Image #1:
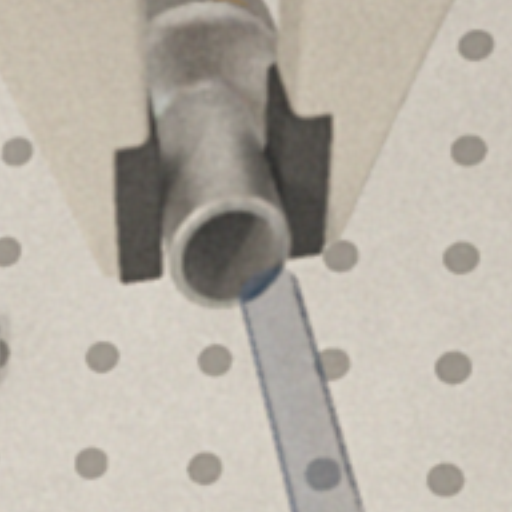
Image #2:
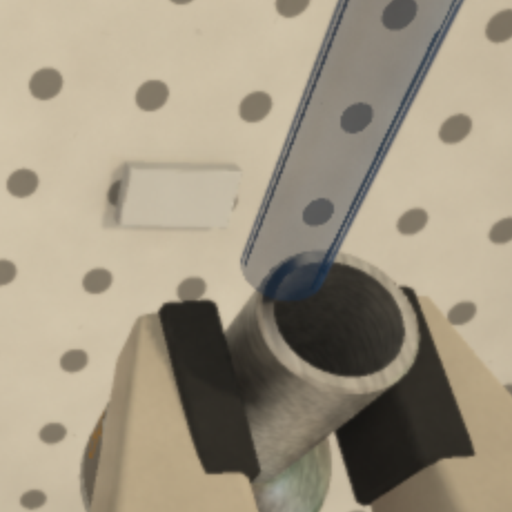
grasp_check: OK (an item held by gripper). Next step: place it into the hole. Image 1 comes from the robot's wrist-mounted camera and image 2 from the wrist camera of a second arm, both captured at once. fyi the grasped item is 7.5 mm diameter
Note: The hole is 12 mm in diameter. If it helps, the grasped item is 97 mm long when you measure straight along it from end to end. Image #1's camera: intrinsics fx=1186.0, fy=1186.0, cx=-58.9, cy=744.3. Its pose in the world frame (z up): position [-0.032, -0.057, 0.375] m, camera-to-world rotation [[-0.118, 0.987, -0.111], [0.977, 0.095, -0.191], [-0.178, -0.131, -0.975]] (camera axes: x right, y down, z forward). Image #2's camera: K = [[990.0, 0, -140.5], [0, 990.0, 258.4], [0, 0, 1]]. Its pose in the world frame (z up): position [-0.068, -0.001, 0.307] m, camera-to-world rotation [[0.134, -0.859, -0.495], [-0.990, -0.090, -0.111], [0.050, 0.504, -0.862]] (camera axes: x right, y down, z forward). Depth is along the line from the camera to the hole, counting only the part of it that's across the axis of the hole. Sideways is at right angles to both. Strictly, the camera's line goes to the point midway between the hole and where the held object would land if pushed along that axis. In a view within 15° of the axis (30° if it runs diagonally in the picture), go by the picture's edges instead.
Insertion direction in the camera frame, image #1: [0.03, -0.77, 0.64]
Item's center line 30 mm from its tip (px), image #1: [315, 468]
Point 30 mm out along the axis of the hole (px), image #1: [264, 397]
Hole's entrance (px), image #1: [229, 256]
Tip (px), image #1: [268, 292]
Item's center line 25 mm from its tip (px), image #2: [368, 70]

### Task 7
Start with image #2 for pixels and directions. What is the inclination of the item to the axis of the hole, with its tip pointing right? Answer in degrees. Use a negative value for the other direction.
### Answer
+9

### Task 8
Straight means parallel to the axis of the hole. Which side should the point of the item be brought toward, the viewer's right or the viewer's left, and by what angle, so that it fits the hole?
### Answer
The viewer's left, 9°
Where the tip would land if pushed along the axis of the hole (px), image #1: [266, 286]

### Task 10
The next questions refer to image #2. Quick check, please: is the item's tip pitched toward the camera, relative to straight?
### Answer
Yes
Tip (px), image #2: [281, 268]
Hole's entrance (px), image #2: [338, 317]
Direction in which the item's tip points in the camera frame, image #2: [0.08, 0.61, 0.79]
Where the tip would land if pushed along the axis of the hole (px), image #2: [275, 276]
